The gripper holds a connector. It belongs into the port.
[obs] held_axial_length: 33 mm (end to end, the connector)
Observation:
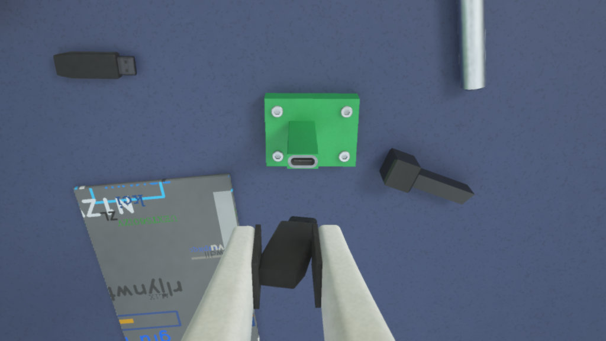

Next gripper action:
Swing the connector's tail end 10.7 deg to the right and 8.1 deg further from the camera, pivoting on its tip. Move the connector 3 mm nearer to the camera. Then push it straight in.
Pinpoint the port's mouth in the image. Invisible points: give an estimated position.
(302, 161)
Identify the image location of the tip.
(303, 220)
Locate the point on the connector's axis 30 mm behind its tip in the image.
(280, 271)
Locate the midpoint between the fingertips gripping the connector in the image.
(286, 244)
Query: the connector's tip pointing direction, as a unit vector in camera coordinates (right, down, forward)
[0.18, -0.29, 0.94]
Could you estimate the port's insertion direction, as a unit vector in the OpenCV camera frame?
[-0.01, -0.42, 0.91]
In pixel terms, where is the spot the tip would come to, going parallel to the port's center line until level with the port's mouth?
(302, 168)
